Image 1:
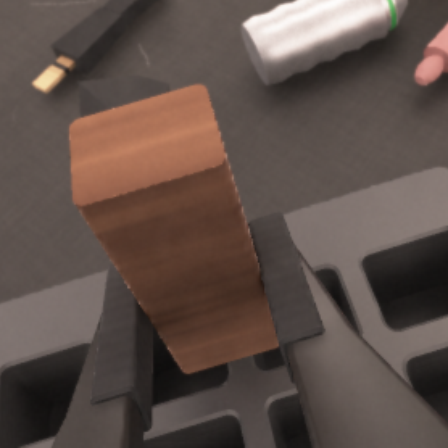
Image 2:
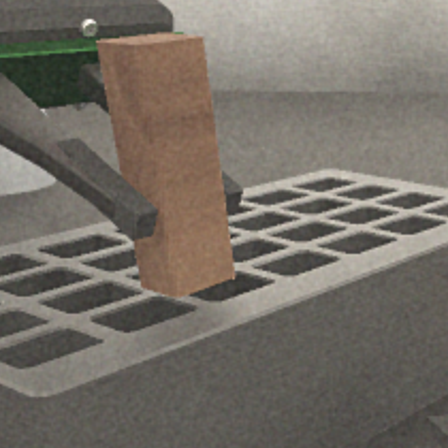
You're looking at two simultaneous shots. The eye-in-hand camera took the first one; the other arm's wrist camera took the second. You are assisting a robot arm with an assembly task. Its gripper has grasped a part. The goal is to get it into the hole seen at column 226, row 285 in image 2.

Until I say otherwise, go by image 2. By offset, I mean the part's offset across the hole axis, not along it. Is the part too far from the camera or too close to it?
Too close to the camera, by 9.1 mm.

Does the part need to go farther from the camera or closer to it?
Farther from the camera, by 9.1 mm.

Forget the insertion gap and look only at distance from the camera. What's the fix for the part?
Move it away from the camera.

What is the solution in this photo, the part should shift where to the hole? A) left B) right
B

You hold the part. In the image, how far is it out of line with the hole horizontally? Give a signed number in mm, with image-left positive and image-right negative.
+9.9 mm
